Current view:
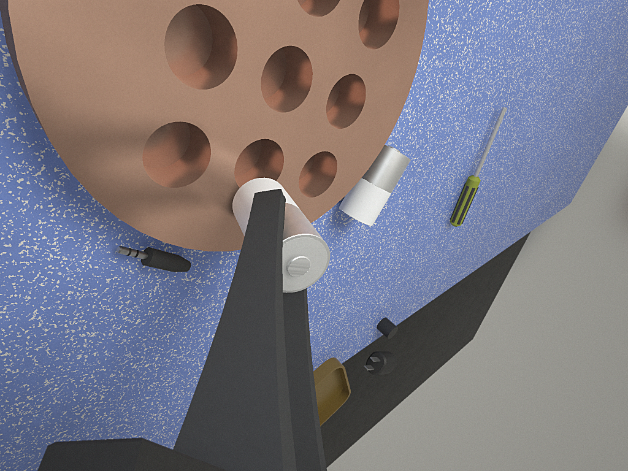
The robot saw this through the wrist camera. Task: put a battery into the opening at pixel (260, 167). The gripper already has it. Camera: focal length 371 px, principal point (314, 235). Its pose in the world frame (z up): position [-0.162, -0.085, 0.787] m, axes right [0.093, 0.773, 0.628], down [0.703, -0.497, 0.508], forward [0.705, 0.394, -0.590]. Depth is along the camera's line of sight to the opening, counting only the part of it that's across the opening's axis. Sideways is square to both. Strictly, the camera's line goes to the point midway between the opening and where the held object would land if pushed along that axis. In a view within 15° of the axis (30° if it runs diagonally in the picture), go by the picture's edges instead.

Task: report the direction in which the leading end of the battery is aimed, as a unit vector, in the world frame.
[0.14, 0.26, -0.96]

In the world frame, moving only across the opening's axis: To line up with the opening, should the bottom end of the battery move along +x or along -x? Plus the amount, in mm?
14 mm -x

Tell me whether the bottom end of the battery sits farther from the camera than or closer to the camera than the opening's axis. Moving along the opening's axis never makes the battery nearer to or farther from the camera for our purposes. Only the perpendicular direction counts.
farther

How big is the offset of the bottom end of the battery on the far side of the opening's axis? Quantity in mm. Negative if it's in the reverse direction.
9

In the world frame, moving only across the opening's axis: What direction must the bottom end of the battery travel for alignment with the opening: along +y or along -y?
+y

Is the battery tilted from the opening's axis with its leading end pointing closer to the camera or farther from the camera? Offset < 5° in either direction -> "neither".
farther

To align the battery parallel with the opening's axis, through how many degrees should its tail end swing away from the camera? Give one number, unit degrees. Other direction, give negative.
15

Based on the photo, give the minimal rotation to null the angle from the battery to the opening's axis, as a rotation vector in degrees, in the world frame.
[-15, 8, 0]

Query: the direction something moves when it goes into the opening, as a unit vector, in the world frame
[0.00, 0.00, -1.00]

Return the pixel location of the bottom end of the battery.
(260, 203)

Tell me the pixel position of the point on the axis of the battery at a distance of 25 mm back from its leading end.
(276, 230)

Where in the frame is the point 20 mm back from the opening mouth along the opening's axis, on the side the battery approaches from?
(285, 186)

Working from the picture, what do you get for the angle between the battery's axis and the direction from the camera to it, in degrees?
31

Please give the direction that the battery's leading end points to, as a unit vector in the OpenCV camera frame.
[-0.39, -0.51, 0.77]

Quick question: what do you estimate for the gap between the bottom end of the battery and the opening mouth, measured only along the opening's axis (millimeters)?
5

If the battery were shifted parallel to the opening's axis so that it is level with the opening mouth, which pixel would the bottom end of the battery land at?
(254, 198)

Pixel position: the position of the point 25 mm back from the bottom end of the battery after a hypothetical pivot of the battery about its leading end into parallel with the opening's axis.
(291, 230)
